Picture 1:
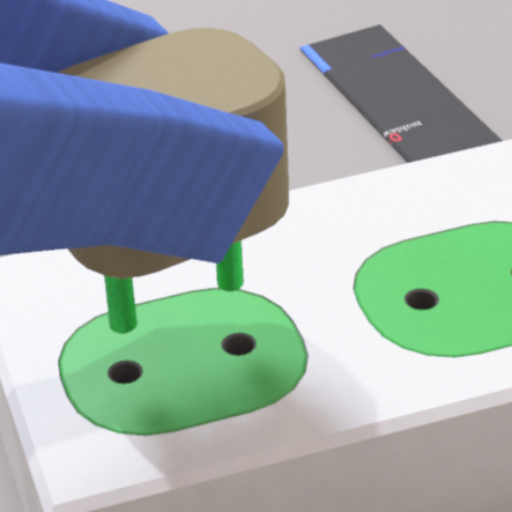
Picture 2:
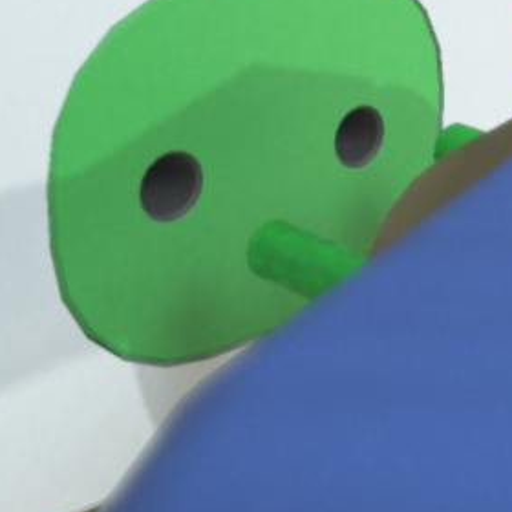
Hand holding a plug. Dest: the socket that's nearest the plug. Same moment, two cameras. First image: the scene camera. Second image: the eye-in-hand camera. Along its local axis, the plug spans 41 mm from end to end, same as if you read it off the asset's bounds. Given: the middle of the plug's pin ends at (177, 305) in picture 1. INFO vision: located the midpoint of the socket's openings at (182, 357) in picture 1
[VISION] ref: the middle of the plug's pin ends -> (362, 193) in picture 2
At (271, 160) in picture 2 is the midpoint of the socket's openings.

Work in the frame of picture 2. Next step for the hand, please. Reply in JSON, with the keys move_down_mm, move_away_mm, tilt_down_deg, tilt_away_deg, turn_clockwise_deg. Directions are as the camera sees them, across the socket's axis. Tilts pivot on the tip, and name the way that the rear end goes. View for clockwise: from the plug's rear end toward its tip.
{"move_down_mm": 0.1, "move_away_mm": 0.1, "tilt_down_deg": 0, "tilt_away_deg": 0, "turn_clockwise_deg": 11}
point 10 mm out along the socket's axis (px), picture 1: (178, 309)
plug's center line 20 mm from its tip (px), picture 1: (169, 203)
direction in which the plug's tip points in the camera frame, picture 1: [0.08, 0.81, 0.58]
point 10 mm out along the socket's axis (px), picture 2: (356, 192)
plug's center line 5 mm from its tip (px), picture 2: (408, 210)
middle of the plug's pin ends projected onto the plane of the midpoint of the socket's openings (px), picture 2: (271, 158)
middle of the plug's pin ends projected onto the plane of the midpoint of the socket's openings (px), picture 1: (182, 357)
